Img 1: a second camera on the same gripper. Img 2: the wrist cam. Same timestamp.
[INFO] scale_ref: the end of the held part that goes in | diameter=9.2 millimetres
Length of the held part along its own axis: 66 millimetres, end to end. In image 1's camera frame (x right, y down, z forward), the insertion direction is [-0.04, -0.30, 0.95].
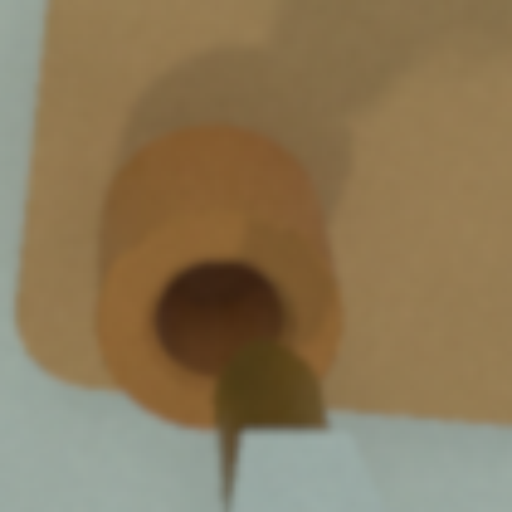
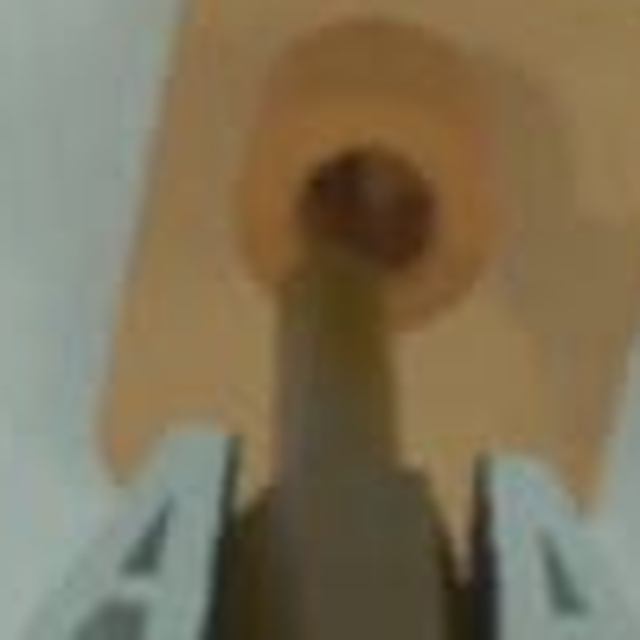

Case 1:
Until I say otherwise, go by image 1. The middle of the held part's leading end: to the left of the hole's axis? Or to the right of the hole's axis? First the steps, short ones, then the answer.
Tip at (262, 366), hole at (220, 325)
Gap along the axis ≈ 3.1 mm
Pushed straight in, it lands at (260, 349)
Its miss has a component of 37.7 px to the right
Scale that way ≈ 11.3 px/mm
Offset = 37.7 / 11.3 = 3.3 mm
Answer: Right
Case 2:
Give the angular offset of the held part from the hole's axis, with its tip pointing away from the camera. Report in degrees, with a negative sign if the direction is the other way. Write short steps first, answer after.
If it were straight, the held part would be seen about 30° from end-on
It's seen about 27° from end-on
Its rear end leans 30 - 27 = 3° nearer to the camera, so its tip points further from the camera
Answer: 3
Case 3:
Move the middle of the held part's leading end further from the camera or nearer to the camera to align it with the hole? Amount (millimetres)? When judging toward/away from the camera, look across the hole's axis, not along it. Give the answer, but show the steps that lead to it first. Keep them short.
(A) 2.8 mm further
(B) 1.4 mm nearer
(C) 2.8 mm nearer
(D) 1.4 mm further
Image 1: tip at (262, 366), hole at (220, 325)
Image 2: tip at (331, 273), hole at (365, 220)
Let g be the gap along the axis, d the offset away from image 1's camera, and s the offset to the right in image 1
s ≈ 3.3 mm
In image 1 it looks 3.9 mm out along the axis: 0.48 g + 0.88 d - 0.02 s = 3.9
In image 2 it looks -2.6 mm across the axis (right is positive): -1.0 d + 0.06 s = -2.6
Solving: g = 3.1 mm, d = 2.8 mm
Answer: C
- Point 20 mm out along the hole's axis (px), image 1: (231, 448)
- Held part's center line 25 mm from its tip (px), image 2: (337, 419)
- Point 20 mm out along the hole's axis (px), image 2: (360, 326)
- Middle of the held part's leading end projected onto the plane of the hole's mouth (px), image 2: (332, 257)
